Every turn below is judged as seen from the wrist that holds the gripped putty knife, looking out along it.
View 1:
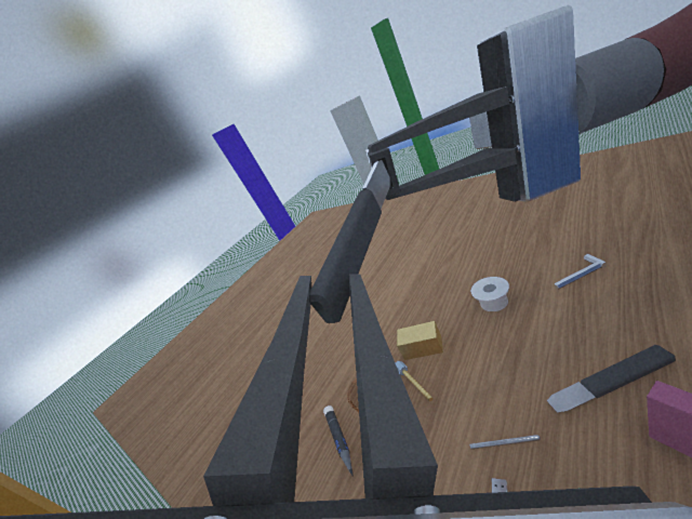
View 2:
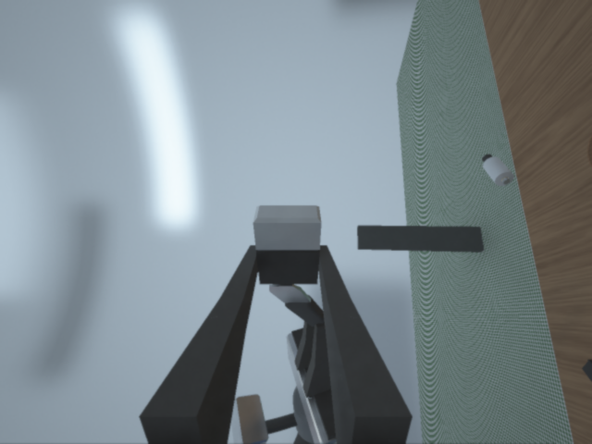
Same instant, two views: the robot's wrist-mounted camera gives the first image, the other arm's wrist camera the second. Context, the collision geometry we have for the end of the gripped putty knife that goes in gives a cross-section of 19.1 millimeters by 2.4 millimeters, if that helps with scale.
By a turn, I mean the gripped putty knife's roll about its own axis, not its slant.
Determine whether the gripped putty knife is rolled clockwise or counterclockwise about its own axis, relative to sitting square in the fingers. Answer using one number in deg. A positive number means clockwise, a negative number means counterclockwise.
-28
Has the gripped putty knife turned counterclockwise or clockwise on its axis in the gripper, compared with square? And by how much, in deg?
counterclockwise, 28 degrees
